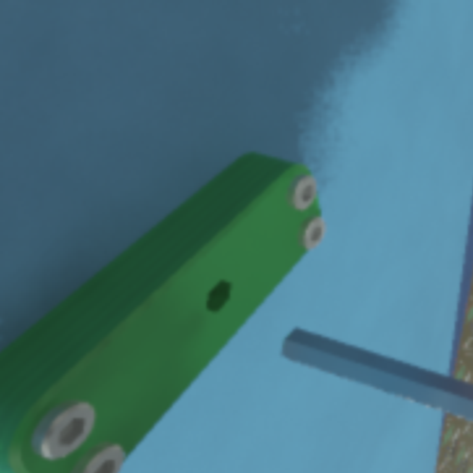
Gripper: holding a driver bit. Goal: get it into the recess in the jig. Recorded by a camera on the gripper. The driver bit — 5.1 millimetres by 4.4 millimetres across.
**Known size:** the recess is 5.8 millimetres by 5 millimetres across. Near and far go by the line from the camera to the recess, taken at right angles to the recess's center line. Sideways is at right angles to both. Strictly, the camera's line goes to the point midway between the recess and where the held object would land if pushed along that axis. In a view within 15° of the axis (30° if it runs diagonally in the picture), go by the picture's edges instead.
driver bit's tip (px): (290, 342)
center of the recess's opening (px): (219, 296)
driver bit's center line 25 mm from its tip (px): (441, 392)
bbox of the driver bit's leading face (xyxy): [279, 326, 300, 358]
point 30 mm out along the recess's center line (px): (386, 349)
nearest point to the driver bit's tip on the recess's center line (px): (304, 323)
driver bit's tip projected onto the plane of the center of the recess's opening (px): (203, 314)
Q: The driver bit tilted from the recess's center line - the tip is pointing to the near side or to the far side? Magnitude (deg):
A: 0°
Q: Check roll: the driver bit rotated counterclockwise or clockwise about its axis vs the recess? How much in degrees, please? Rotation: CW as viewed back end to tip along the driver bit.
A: Unclear from this view: probably between 21° clockwise and 11° counterclockwise. I'd look again from closer, or from another side.
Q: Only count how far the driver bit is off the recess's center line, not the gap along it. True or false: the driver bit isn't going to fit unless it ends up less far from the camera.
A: False
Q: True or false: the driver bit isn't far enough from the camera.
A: True
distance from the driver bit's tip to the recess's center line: 3.6 mm
